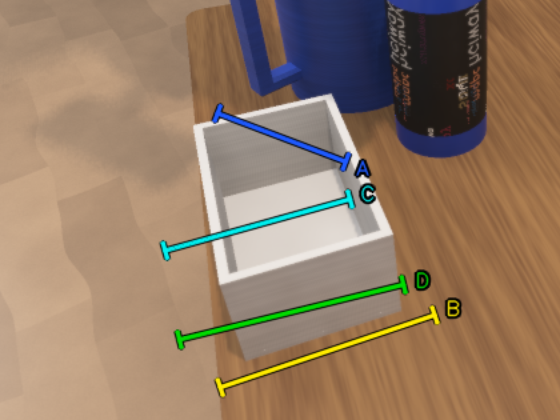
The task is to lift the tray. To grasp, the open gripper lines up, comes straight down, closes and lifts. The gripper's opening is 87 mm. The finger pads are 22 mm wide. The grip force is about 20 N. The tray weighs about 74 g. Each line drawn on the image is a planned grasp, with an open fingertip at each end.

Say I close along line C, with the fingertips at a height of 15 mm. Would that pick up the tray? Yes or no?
No
